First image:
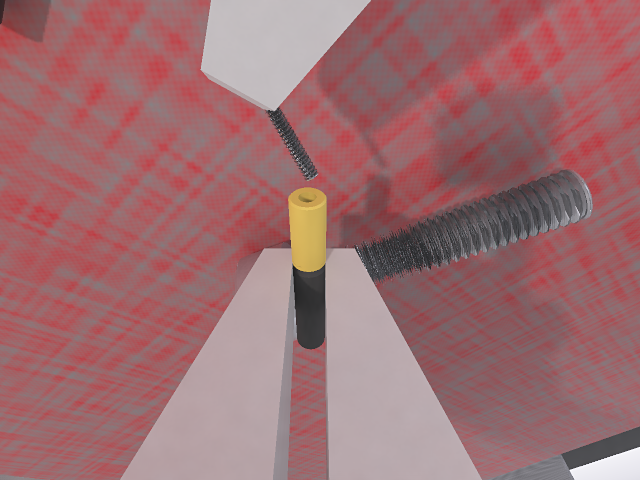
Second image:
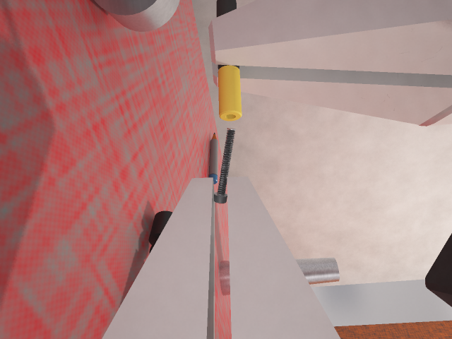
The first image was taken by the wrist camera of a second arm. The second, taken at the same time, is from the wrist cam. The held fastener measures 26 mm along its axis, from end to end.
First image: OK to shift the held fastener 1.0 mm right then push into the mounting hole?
No. That move goes the wrong way. Tilt the held fastener's tail end 28° right and 13° to the near side, pivoting on its tip. Shift the held fastener 1.0 mm left. Then push it straight in.
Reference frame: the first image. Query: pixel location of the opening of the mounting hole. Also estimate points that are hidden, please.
(307, 197)
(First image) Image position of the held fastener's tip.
(312, 177)
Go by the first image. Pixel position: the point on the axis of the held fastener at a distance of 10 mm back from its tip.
(284, 130)
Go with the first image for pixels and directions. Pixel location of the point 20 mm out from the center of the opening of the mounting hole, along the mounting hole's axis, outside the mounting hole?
(304, 96)
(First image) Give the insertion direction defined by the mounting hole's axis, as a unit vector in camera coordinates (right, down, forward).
[0.00, 0.76, 0.66]
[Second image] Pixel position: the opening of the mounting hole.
(230, 116)
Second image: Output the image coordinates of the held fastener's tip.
(231, 128)
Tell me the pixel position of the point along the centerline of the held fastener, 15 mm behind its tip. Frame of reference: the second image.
(224, 172)
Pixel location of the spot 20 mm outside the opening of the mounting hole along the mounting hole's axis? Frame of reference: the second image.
(232, 174)
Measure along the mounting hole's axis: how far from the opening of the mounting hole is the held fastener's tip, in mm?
4.7 mm
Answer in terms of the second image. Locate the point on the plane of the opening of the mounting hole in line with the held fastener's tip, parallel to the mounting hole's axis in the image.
(231, 115)
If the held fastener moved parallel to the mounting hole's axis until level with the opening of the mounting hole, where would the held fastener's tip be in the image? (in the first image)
(312, 197)
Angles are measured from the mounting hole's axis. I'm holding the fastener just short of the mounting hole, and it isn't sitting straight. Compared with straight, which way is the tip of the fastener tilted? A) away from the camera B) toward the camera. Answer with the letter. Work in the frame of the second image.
B
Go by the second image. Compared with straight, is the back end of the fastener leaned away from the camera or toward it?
Away from the camera
